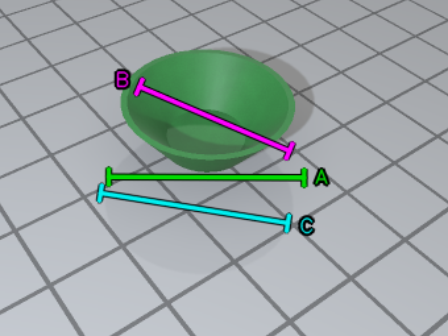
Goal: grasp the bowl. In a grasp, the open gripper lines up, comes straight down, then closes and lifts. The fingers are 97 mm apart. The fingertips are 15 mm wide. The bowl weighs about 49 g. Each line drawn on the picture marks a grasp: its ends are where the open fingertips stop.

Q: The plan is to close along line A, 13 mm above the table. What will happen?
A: A finger catches its edge, and pushes it aside.
